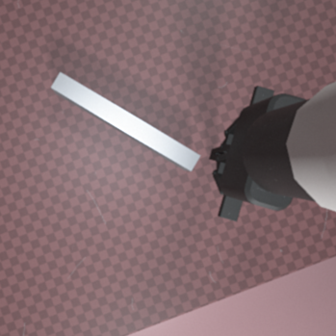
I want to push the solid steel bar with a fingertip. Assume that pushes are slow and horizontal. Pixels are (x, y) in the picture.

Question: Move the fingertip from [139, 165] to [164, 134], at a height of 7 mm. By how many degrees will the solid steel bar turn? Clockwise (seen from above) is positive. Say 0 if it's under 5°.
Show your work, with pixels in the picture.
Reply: In the picture, it goes mostly up.
The center of mass is at [124, 123].
The push's line passes right of the center of mass.
Pushing up, right of the center of mass, turns it counterclockwise.
Answer: -22
